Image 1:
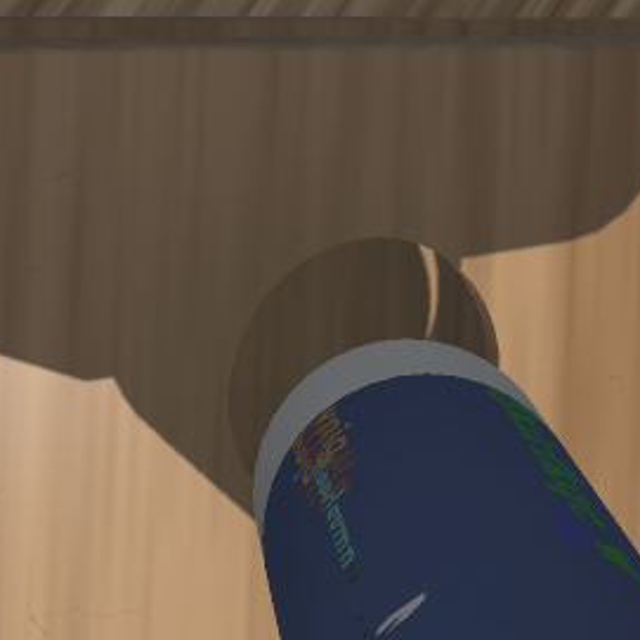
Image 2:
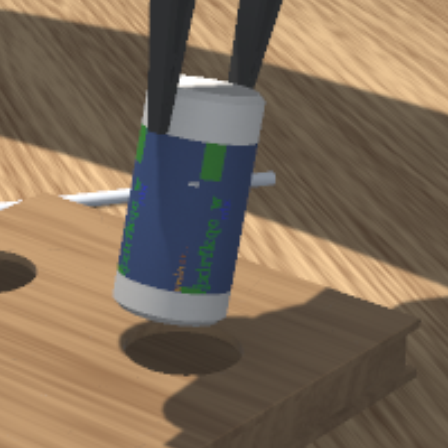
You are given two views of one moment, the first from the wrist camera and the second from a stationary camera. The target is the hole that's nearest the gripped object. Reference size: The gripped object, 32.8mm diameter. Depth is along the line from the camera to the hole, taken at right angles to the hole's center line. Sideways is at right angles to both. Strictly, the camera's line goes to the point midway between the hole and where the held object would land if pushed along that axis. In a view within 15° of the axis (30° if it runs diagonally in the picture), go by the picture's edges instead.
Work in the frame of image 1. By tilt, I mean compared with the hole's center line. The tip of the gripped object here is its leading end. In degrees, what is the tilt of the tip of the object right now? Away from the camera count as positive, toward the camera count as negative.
+9°
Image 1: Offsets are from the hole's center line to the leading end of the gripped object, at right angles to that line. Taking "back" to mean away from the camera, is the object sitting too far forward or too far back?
too far back
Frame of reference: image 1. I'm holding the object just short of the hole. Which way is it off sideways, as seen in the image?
Left.
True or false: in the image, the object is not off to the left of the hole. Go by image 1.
False
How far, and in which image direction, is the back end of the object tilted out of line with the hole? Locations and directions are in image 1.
10° to the left
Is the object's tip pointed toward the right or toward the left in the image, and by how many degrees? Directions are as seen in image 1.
Toward the right, 10°
